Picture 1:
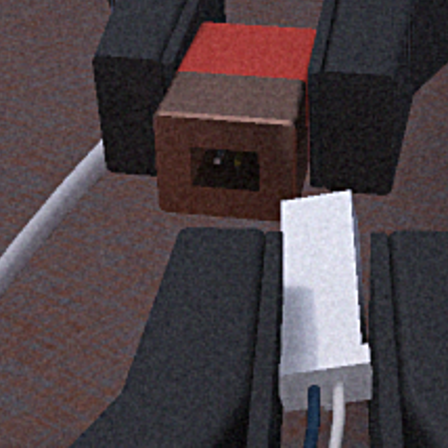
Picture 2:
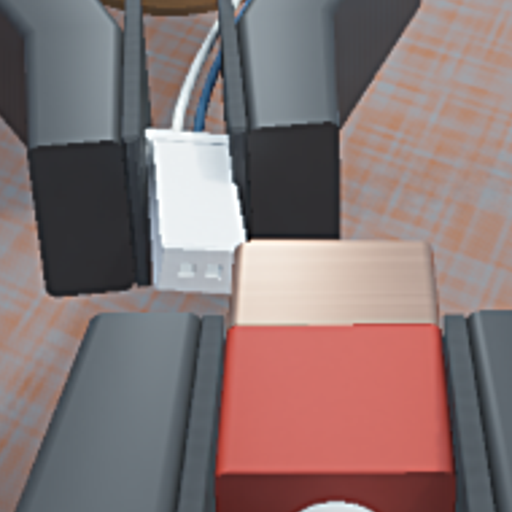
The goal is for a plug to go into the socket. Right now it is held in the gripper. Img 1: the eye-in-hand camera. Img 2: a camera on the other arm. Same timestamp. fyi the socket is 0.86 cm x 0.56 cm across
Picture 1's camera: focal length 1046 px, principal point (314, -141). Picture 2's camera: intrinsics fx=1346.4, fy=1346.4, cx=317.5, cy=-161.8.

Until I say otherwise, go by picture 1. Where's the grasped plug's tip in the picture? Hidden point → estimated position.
(320, 209)
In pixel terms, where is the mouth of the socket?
(224, 169)
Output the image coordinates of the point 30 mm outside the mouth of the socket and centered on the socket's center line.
(156, 354)
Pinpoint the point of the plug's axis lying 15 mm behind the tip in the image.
(324, 320)
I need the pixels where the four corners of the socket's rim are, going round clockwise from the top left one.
(189, 146), (258, 152), (259, 191), (191, 185)
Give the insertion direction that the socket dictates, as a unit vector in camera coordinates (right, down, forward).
[0.14, -0.31, 0.94]
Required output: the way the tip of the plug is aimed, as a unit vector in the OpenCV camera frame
[-0.02, -0.48, 0.88]
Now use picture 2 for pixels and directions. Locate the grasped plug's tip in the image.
(200, 270)
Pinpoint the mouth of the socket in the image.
(333, 300)
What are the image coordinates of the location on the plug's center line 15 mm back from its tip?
(191, 190)
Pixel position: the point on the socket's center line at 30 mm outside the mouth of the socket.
(331, 99)
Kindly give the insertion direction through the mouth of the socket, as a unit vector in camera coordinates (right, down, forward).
[0.00, 0.43, -0.90]
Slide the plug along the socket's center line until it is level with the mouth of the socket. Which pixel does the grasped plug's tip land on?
(196, 309)
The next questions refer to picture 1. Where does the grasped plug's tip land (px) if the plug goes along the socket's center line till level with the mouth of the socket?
(325, 184)
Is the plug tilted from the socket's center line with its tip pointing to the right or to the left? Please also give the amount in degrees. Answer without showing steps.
11° left
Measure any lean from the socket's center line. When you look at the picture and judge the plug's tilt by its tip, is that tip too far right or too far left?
The tip is too far left.
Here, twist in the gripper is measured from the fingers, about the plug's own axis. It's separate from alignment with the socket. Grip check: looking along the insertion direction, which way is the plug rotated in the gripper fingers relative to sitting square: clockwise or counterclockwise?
Counterclockwise
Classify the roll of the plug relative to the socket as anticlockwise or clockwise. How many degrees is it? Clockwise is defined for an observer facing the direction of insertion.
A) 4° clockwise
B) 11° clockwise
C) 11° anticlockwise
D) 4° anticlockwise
C
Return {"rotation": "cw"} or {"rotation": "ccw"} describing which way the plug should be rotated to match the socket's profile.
{"rotation": "cw"}
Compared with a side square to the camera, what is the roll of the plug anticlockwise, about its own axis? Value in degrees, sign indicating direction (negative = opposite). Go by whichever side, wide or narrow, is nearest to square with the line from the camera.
9
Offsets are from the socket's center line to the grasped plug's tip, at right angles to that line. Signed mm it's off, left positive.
-12.2 mm
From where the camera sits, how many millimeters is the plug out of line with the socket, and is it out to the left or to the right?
12.2 mm, to the right
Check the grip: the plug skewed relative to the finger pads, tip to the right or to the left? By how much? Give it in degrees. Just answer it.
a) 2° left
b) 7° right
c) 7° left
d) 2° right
a
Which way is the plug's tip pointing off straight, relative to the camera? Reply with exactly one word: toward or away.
toward
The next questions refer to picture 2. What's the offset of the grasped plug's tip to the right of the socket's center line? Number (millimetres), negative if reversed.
-12.3
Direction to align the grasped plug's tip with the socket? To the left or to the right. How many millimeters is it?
12.3 mm right
